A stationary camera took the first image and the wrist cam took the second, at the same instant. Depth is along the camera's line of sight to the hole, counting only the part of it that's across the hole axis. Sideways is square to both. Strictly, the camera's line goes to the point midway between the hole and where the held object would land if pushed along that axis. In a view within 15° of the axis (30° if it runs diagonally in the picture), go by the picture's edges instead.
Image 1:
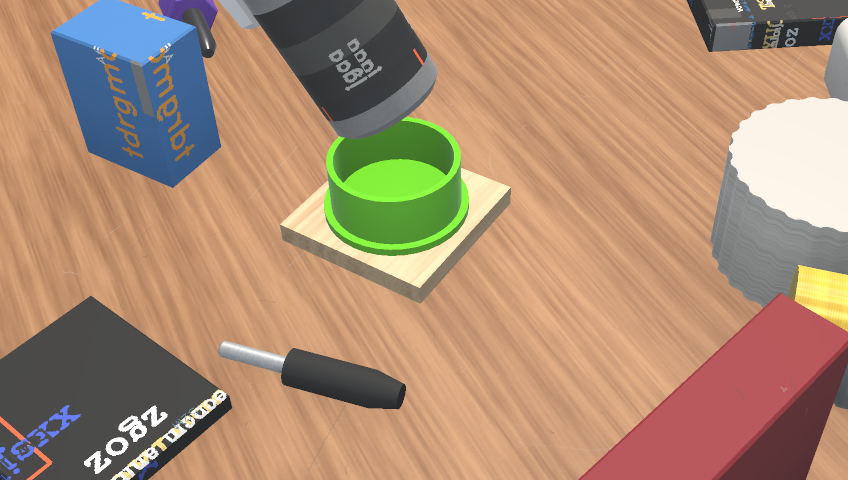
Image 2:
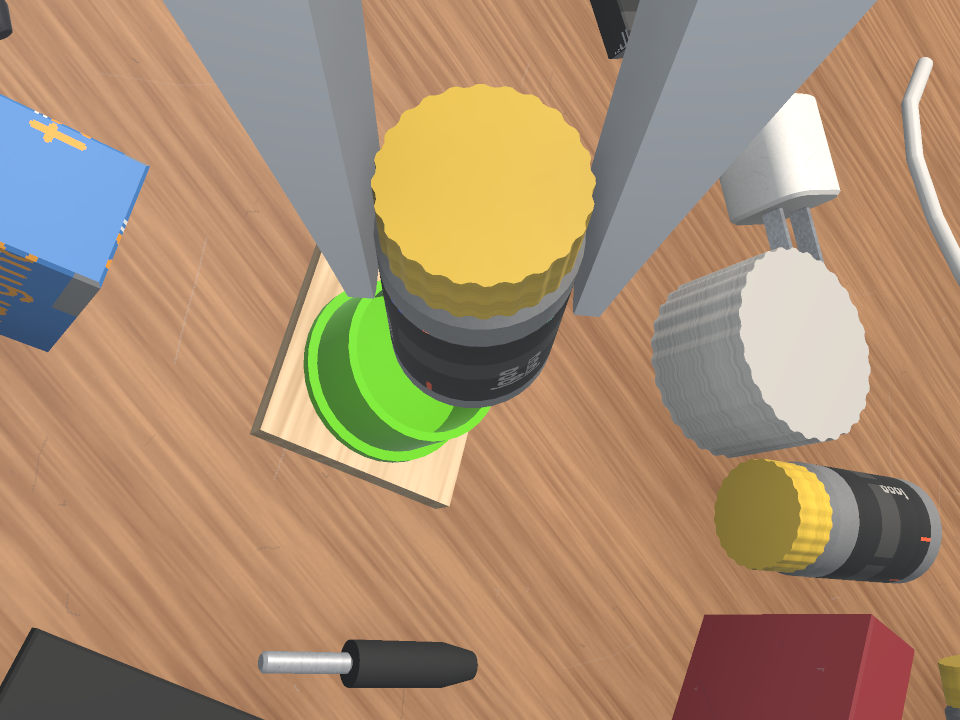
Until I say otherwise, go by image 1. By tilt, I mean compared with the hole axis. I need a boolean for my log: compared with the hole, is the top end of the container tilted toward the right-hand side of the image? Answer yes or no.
no
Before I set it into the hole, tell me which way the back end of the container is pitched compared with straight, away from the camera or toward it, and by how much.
Away from the camera by 15°
